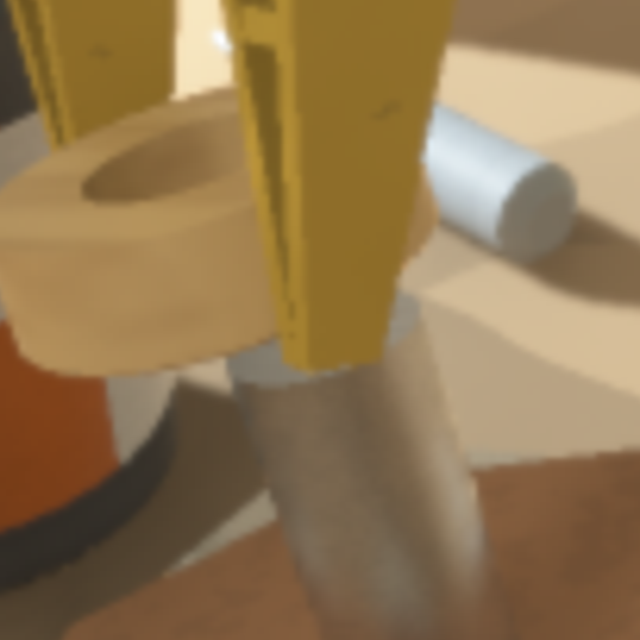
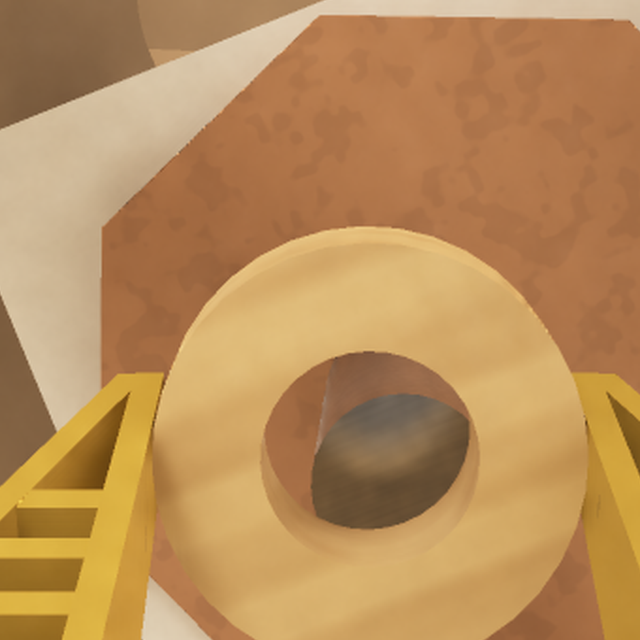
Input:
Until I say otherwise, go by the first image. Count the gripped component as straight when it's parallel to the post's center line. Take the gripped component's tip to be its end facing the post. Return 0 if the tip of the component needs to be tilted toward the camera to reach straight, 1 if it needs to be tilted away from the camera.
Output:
1

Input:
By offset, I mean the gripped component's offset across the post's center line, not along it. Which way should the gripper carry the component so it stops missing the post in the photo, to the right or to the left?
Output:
It should carry it to the right.

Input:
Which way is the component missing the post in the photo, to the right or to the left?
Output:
It's missing it to the left.

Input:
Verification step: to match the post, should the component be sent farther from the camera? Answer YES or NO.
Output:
YES

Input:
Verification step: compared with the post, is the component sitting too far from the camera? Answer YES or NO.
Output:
NO

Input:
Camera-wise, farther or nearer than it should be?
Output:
Nearer
